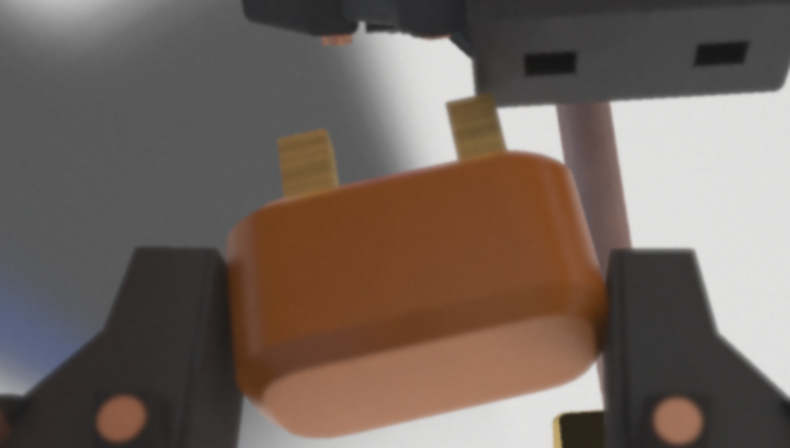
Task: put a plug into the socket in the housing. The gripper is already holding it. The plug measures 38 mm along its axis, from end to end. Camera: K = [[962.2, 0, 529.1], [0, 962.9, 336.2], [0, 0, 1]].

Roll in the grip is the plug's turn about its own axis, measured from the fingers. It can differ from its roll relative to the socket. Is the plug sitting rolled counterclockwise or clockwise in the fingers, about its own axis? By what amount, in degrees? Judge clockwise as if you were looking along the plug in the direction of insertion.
counterclockwise, 4.2 degrees

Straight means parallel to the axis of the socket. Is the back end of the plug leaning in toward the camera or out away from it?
toward

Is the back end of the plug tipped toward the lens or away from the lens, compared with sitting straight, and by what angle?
Toward the lens, 3.9°

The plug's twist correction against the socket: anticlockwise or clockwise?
The twist correction is clockwise.

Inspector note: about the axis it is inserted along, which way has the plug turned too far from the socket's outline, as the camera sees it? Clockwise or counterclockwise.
counterclockwise

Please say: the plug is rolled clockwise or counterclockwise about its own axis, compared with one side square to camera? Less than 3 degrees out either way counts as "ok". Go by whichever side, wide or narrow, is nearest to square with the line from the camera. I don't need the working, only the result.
counterclockwise

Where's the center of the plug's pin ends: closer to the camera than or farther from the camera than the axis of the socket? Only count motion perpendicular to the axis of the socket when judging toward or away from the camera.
farther

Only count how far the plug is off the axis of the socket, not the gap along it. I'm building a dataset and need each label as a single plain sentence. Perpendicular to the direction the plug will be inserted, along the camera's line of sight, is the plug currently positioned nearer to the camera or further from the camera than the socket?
It is positioned further from the camera.

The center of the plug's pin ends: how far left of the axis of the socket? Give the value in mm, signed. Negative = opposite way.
+32.6

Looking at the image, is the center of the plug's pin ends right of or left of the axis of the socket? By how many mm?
left, 32.6 mm

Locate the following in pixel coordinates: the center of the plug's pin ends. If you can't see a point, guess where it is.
(387, 122)

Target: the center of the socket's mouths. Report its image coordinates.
(636, 59)

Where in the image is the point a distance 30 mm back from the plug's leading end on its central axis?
(424, 319)

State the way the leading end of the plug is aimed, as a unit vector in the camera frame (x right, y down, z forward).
[-0.21, -0.86, 0.46]

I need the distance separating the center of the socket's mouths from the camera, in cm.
12.9 cm

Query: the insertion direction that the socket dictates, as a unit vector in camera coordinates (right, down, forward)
[-0.07, -0.91, 0.40]

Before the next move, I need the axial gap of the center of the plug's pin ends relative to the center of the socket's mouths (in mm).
3.8 mm

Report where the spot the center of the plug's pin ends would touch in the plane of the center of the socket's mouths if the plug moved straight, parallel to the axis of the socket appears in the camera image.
(387, 98)

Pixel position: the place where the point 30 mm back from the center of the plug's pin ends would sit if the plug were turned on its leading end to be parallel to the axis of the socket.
(389, 331)
